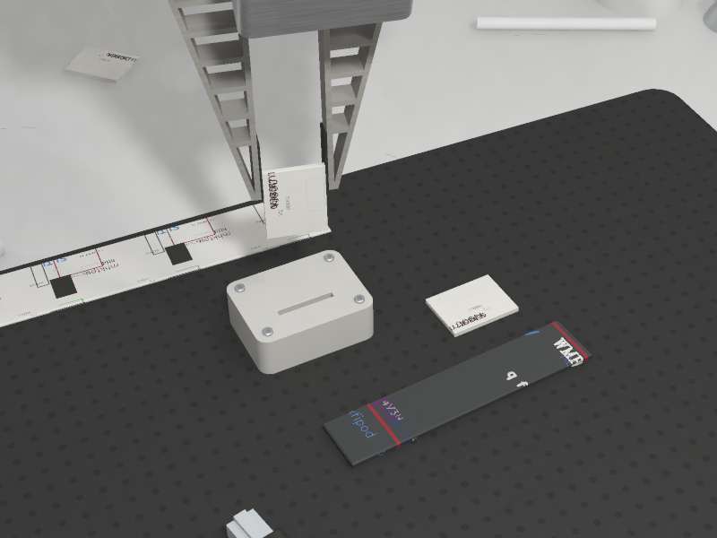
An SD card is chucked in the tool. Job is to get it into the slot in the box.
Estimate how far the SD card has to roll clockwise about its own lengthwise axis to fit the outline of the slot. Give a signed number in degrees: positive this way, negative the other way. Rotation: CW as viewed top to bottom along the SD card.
-15

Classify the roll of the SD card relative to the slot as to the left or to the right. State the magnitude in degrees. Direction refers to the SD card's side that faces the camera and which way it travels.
15 degrees left

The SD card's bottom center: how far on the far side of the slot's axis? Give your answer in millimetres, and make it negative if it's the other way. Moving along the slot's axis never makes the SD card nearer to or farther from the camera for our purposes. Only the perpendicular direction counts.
-0.7

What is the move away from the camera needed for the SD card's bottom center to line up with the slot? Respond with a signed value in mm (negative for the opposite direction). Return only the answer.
0.7

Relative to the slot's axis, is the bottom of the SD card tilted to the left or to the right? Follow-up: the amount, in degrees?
0 degrees

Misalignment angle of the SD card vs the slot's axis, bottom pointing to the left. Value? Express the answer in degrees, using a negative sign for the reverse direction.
0

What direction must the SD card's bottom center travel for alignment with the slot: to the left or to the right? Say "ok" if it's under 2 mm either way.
ok

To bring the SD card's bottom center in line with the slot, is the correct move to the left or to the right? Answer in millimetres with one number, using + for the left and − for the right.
-1.6

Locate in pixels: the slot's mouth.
(305, 303)

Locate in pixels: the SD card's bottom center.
(297, 233)

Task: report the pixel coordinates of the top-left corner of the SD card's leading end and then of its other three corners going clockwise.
(266, 235), (326, 227), (327, 230), (267, 239)

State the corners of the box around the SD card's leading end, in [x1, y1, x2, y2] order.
[266, 227, 327, 239]

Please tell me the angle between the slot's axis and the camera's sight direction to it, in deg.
46

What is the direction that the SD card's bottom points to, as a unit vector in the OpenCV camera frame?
[0.02, 0.74, 0.67]

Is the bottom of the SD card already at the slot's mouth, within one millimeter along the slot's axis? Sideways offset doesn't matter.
No

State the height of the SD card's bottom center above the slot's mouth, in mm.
38.6

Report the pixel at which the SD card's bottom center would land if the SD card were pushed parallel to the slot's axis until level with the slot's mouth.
(301, 304)

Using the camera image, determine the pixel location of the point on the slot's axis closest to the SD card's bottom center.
(301, 231)

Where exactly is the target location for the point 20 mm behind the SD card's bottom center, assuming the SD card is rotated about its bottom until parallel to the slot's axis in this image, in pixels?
(294, 193)
